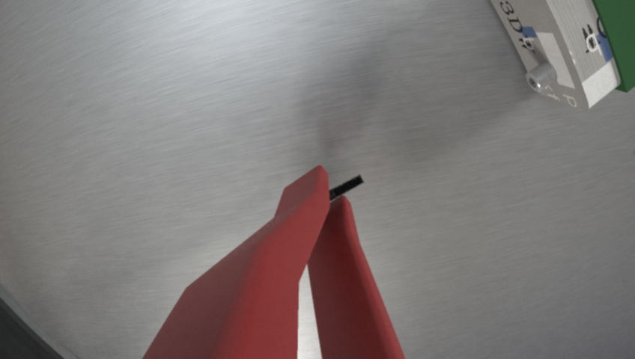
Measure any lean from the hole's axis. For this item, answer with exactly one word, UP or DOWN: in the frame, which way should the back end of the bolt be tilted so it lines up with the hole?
DOWN
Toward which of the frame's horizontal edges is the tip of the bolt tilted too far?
Toward the bottom edge
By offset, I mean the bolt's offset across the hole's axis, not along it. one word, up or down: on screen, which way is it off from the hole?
up
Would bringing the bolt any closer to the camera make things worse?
No
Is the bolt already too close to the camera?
No
